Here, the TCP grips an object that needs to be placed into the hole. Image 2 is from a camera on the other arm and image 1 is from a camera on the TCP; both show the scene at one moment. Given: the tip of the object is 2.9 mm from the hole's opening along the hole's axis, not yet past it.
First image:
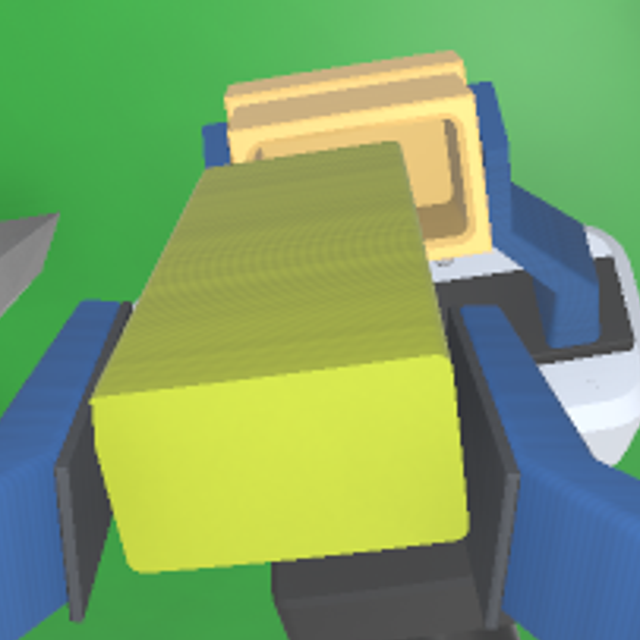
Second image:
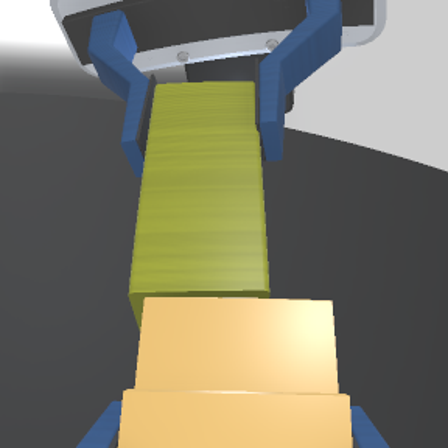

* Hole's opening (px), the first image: (363, 193)
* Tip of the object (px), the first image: (309, 210)
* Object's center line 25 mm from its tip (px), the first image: (302, 273)
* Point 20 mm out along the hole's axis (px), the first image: (371, 238)
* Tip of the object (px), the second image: (200, 312)
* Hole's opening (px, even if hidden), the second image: (237, 327)
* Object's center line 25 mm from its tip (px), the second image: (202, 218)
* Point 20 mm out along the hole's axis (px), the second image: (239, 246)
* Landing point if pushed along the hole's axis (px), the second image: (199, 325)
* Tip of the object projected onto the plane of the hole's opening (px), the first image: (309, 204)

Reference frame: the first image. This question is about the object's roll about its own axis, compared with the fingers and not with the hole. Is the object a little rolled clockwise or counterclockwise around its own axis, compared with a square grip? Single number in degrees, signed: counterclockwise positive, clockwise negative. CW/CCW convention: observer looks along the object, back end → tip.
10

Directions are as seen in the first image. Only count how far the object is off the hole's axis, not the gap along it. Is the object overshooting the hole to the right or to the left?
left

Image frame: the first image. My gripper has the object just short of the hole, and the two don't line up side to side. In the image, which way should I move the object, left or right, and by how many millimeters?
Right, 7 mm

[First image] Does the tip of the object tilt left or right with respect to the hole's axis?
Right

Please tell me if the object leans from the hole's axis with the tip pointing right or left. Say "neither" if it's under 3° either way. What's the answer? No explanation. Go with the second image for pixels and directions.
neither

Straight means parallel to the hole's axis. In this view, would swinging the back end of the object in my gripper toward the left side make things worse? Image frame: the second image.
Yes
